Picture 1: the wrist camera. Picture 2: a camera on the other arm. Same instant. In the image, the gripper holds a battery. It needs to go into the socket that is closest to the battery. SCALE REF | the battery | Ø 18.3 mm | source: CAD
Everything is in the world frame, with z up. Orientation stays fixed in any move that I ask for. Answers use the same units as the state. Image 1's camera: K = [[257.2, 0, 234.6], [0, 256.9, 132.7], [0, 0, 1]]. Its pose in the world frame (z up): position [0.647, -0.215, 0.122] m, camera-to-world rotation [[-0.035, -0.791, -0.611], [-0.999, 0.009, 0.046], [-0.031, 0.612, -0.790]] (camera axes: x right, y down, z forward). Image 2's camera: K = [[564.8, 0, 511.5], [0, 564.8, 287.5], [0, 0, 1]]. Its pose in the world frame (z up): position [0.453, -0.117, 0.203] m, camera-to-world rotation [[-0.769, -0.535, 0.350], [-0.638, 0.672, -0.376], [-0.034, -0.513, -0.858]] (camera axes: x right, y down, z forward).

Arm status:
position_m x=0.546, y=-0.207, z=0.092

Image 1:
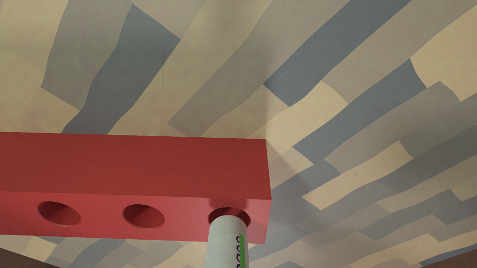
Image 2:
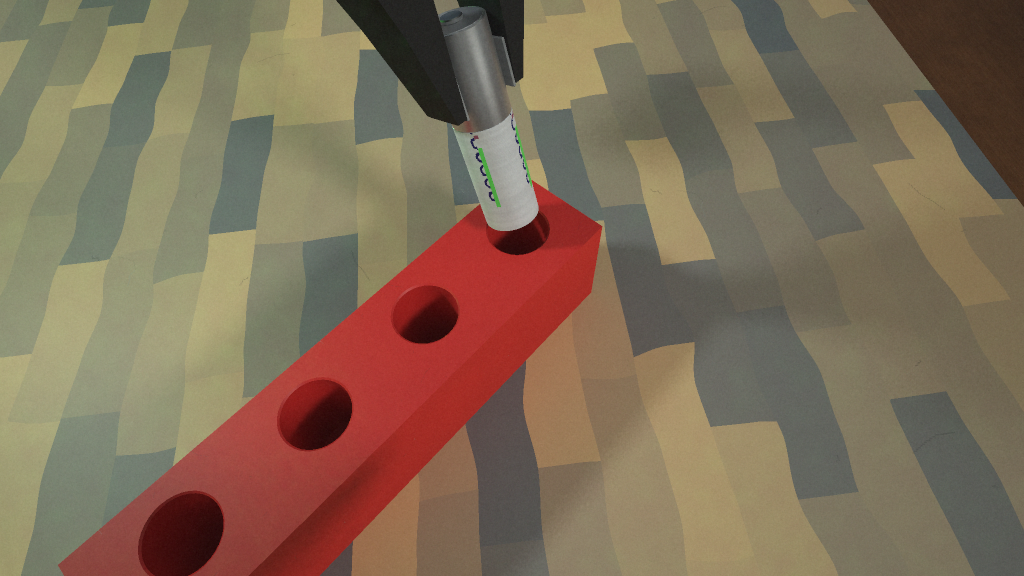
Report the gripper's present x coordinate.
0.546
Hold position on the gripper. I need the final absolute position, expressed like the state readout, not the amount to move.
x=0.546, y=-0.207, z=0.092
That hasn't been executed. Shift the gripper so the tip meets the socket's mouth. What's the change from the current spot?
x=-0.002, y=0.000, z=-0.007
